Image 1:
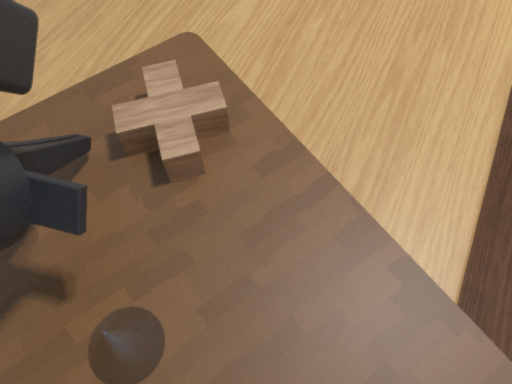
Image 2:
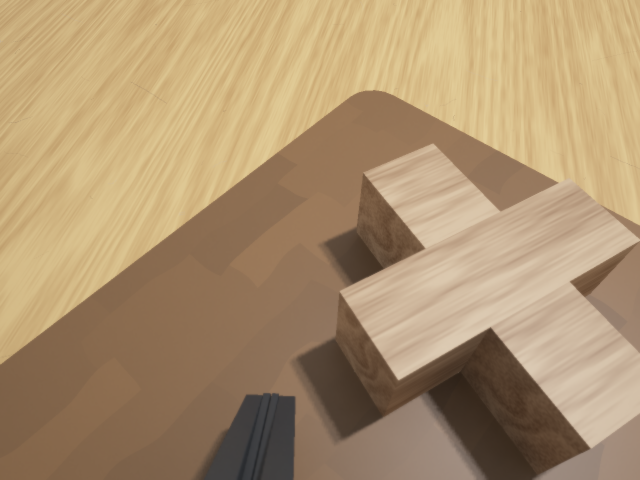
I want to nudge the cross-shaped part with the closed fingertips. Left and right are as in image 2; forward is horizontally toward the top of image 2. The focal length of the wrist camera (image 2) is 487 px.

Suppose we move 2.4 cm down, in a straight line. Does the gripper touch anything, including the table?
Yes.
